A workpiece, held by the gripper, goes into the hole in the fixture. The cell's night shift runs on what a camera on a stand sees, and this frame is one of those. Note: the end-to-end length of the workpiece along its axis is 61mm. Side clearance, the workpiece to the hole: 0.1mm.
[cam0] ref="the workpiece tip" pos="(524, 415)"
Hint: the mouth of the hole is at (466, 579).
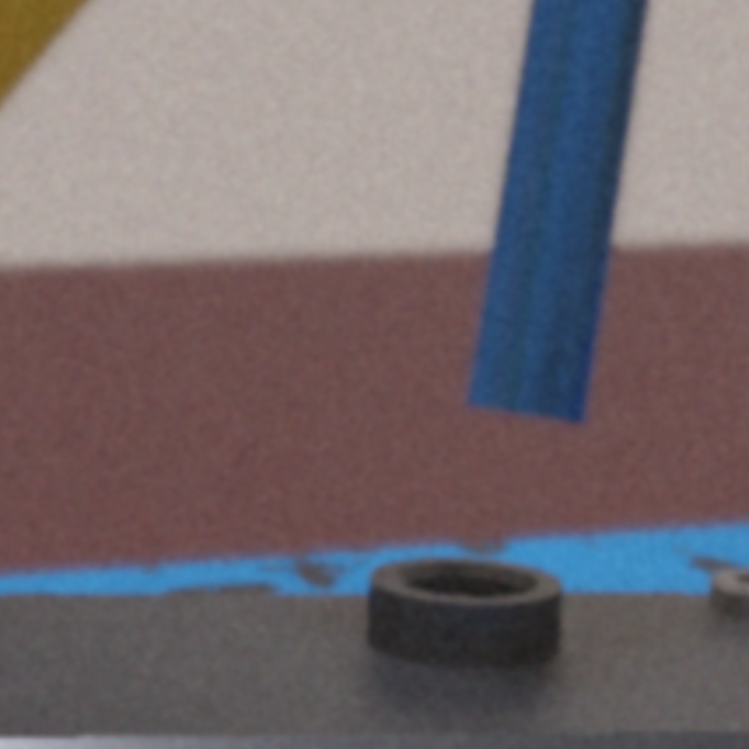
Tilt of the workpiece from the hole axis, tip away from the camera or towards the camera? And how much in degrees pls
11° towards
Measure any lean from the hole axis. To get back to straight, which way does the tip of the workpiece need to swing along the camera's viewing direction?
Away from the camera
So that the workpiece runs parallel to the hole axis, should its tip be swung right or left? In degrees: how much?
7° right
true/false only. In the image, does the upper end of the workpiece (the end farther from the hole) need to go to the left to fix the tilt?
true
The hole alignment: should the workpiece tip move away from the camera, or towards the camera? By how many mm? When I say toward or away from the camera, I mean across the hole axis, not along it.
0.4 mm away
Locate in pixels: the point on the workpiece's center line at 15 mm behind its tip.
(562, 175)
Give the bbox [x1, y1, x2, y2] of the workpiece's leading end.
[465, 405, 584, 425]
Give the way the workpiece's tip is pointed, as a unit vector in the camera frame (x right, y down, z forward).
[-0.17, 0.98, -0.10]
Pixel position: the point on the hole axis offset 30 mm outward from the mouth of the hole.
(486, 99)
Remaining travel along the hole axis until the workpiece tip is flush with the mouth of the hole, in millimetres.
10.6 mm
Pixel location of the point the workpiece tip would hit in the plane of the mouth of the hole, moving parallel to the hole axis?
(517, 584)
